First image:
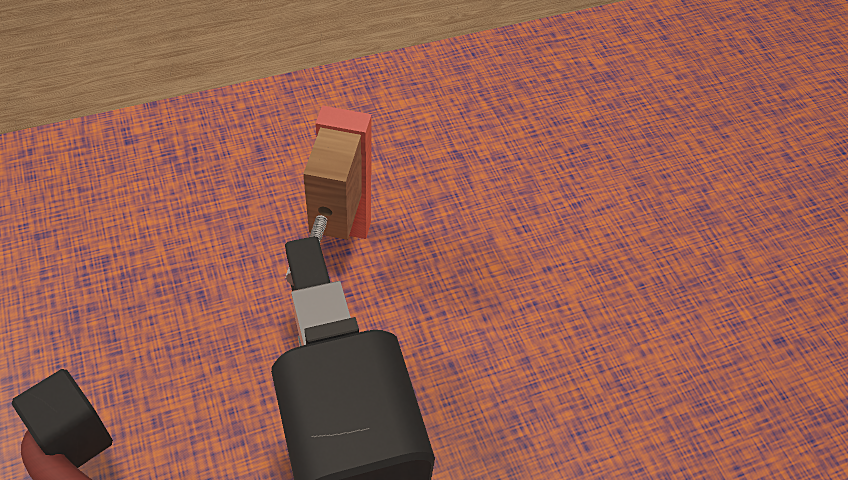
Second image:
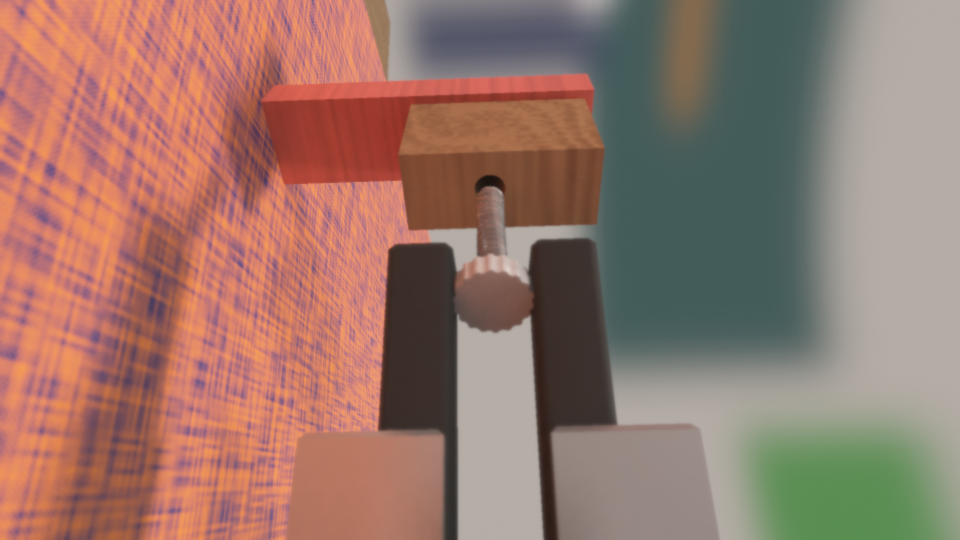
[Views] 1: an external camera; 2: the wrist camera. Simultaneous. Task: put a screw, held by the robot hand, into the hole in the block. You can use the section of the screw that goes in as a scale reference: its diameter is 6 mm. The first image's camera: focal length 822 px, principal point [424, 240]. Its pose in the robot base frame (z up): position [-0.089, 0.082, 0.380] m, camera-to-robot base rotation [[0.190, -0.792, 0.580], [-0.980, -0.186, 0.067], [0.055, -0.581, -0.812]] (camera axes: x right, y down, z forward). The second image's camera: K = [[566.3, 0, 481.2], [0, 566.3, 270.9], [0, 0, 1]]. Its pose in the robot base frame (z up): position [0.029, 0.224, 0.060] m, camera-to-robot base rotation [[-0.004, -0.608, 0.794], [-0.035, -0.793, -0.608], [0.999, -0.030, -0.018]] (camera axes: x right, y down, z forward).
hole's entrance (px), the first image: [325, 211]
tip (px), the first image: [321, 218]
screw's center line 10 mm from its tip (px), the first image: [316, 235]
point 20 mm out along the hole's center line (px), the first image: [314, 244]
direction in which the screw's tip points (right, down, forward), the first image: [0.19, -0.79, 0.58]
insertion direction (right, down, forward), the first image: [0.19, -0.79, 0.58]
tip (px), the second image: [490, 197]
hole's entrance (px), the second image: [490, 188]
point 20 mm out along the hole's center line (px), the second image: [491, 236]
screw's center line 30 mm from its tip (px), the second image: [492, 279]
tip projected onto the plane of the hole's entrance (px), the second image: [489, 187]
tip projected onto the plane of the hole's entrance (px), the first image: [324, 211]

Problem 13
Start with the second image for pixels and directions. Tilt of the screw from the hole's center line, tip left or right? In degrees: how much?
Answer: 0 deg

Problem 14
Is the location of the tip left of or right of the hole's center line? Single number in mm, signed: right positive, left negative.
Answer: 0.0

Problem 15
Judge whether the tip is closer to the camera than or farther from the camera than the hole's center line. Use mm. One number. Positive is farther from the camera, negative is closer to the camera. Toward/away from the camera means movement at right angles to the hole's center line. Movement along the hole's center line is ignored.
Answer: -0.4

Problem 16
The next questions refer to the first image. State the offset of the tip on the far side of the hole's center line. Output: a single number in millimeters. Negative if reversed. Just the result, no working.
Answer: 0.1
